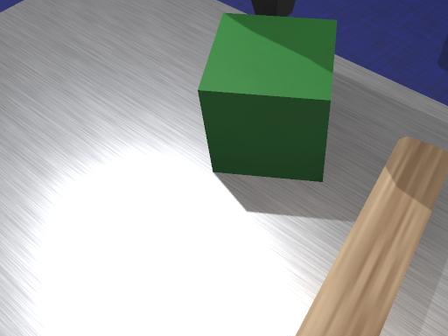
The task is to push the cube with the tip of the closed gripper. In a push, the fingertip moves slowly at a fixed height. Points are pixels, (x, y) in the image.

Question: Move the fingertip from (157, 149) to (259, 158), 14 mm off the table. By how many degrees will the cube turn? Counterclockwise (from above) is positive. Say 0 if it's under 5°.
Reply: 44
